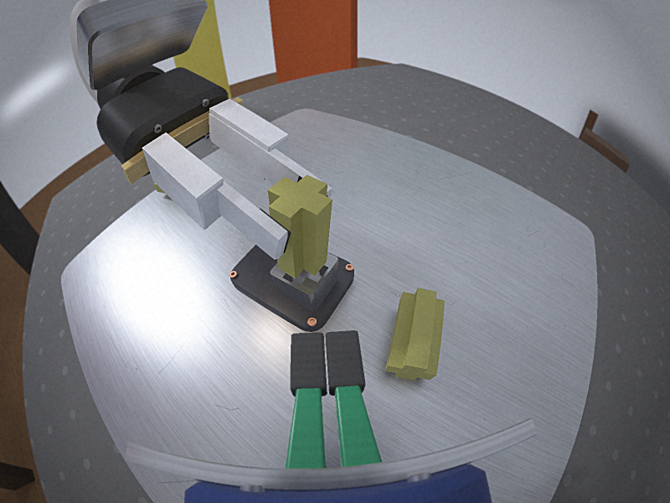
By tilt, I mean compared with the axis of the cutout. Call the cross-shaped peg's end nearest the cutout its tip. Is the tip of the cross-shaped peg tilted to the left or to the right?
The tip is tilted to the left.
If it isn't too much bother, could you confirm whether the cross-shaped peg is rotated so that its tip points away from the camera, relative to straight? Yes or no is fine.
Yes
